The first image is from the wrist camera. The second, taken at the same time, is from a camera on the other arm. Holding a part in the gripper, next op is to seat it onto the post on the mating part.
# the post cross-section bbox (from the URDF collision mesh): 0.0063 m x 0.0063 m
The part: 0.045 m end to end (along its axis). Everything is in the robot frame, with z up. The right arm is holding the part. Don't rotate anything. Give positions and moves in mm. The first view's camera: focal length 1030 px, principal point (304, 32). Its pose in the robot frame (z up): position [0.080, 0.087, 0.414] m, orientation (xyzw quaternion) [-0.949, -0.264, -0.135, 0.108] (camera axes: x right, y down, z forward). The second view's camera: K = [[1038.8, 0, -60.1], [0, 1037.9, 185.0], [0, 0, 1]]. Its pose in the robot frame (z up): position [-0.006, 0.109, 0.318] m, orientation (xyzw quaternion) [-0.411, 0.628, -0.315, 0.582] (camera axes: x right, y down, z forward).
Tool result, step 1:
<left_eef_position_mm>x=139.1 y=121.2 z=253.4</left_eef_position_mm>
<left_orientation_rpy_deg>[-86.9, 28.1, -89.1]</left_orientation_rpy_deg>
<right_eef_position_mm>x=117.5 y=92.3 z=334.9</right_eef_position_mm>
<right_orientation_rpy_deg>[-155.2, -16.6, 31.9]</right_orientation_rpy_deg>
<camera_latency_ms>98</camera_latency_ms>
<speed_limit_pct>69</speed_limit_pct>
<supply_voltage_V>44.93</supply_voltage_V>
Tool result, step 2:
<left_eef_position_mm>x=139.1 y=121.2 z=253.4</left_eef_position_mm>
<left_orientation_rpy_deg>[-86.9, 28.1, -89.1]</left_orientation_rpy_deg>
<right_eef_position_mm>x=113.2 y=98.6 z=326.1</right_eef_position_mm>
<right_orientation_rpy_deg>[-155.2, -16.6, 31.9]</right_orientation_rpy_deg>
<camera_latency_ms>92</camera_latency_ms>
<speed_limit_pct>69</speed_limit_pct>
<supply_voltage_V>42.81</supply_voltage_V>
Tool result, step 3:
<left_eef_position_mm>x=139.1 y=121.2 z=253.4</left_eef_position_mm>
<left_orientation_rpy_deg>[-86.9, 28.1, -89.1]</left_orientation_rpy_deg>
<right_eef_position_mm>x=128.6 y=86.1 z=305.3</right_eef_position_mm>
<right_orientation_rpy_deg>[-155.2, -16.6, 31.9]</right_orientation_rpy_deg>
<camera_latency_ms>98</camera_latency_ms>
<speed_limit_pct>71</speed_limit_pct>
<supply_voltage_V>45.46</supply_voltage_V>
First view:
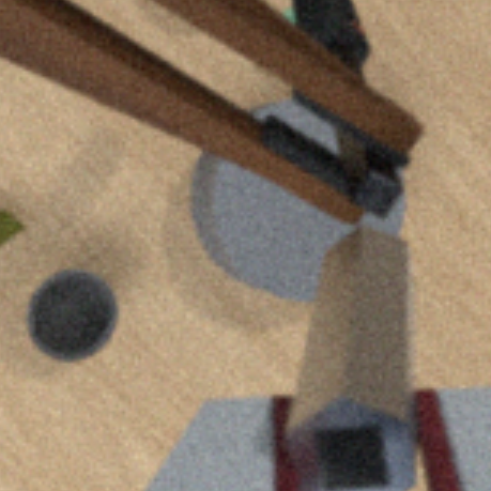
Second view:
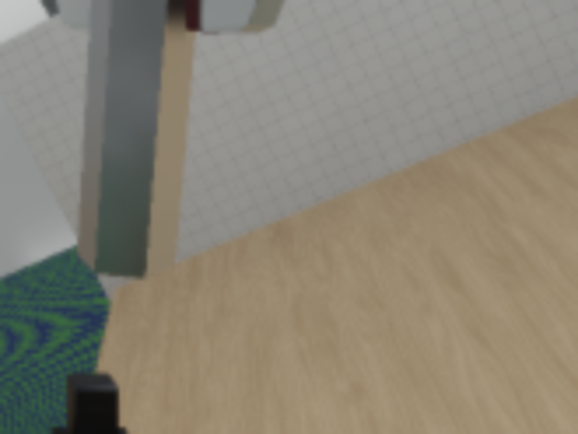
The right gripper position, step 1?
x=117.5 y=92.3 z=334.9
